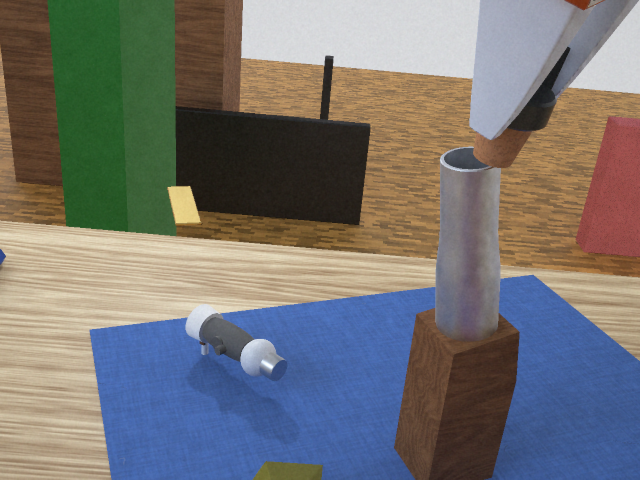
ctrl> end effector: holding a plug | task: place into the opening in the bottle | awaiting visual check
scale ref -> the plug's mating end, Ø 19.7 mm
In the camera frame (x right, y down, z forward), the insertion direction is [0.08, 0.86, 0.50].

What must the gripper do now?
Tilt the plug's tail end 17° left and 3° to the far side, pivoting on its leading end. Shift the plug 8.1 mm left and 4.6 mm to the far side. Then guide it straight in.
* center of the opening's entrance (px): (470, 158)
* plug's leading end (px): (492, 157)
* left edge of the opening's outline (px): (444, 158)
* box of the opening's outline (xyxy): [444, 147, 497, 169]
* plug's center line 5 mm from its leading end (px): (496, 146)
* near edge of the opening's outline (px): (469, 169)
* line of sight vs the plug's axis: 65°
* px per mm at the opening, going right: 2.6
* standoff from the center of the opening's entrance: 2.3 mm
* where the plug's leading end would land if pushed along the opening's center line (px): (492, 163)
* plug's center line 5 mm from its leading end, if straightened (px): (492, 145)
